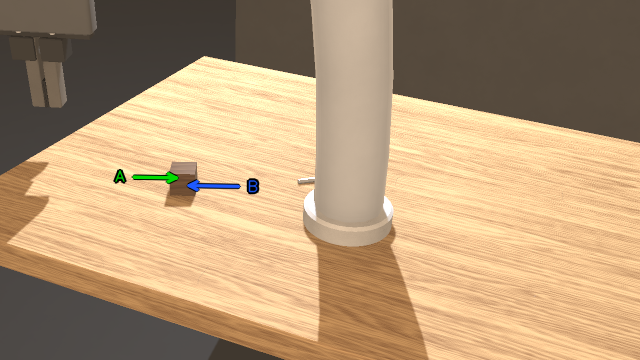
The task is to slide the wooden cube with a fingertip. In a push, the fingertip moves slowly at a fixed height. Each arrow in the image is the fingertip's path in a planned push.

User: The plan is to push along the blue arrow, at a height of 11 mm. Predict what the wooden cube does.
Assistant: It slides, and turns clockwise by about 20° (seen from above).
